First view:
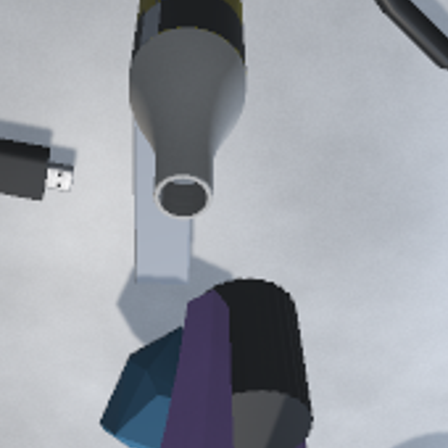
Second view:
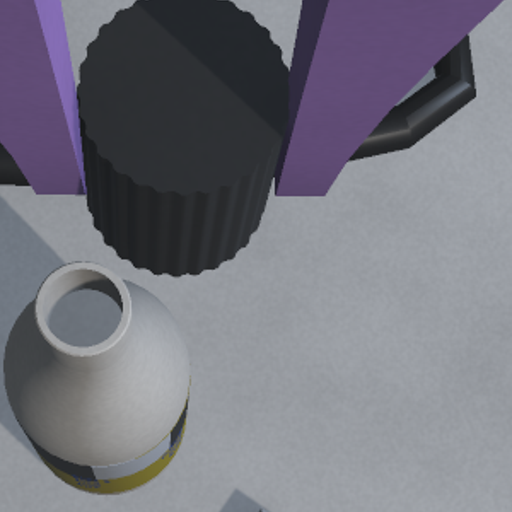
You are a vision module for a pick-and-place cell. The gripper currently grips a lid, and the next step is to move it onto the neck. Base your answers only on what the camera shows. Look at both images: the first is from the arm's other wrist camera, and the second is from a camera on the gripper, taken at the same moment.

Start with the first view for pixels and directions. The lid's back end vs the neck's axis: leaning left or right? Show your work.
Leading end at [244, 315]
20 mm back along its center line: [253, 415]
If it were straight, that would be at [248, 415]
The difference has a component of 5.3 px right
At about 7.17 px/mm, that's 5.3 / 7.17 = 0.7 mm
Its back end leans asin(0.7 / 20) = 2° that way, so its leading end points left
So: Right

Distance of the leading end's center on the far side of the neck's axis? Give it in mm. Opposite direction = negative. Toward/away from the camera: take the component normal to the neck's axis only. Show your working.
The first view: leading end at [244, 315], neck at [183, 197]
The second view: leading end at [176, 189], neck at [82, 308]
Let g be the gap along the axis, d the offset away from the first view's camera, and s the offset to the right in the first view
s ≈ 9.8 mm
In the first view it looks 18.0 mm out along the axis: 0.62 g + 0.78 d - 0.04 s = 18.0
In the second view it looks 8.5 mm out along the axis: 0.23 g - 0.7 d + 0.68 s = 8.5
Solving: g = 23.3 mm, d = 5.0 mm
So: 5.0
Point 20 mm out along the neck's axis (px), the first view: [180, 278]
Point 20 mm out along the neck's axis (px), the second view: [71, 258]
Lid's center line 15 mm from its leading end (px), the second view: [181, 127]
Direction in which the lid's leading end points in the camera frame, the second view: [-0.04, 0.16, 0.99]
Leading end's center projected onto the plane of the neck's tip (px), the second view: [174, 256]
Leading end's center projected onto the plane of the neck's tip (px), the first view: [240, 220]
